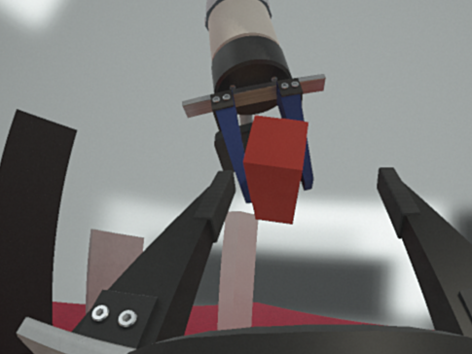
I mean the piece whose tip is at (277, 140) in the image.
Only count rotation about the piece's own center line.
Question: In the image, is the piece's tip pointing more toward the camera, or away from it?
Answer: toward
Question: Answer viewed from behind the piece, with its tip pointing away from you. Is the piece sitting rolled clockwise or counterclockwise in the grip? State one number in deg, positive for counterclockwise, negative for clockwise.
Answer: 21.8
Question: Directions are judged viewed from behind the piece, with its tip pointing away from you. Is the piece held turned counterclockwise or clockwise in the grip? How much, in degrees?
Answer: counterclockwise, 21.8°
